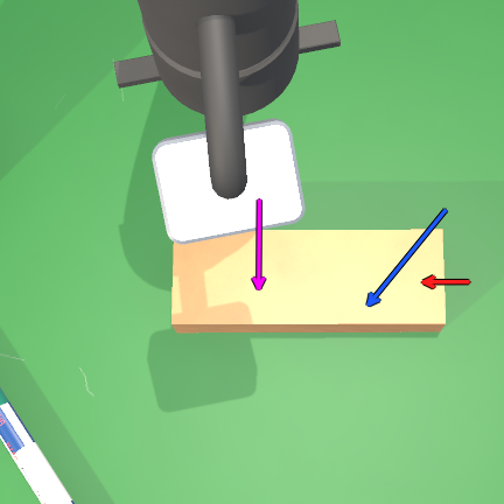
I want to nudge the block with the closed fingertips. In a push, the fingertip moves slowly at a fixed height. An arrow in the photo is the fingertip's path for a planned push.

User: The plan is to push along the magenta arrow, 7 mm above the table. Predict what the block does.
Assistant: It slides, and turns counterclockwise by about 25° (seen from above).
